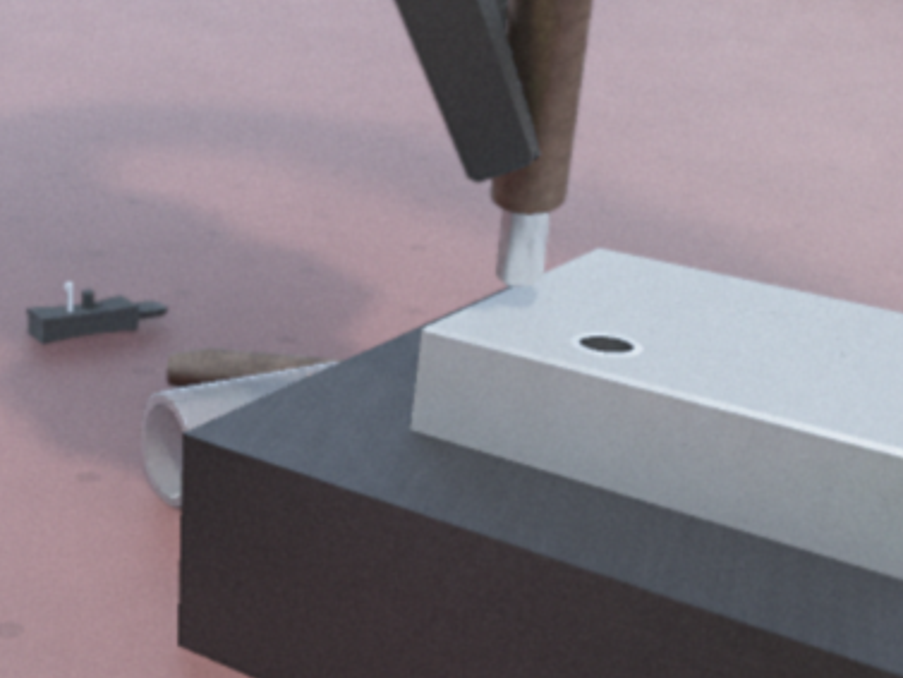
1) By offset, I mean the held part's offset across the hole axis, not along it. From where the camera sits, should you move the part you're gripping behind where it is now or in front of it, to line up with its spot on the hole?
In front
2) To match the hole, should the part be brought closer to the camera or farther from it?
Closer
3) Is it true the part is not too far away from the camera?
No
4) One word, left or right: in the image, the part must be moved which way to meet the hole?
right
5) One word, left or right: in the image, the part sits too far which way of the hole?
left
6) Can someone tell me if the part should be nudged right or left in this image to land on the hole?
It should be nudged right.
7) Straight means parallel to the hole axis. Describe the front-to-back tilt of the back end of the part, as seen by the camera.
Leaning toward the camera
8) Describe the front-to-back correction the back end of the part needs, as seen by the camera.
Leaning away from the camera
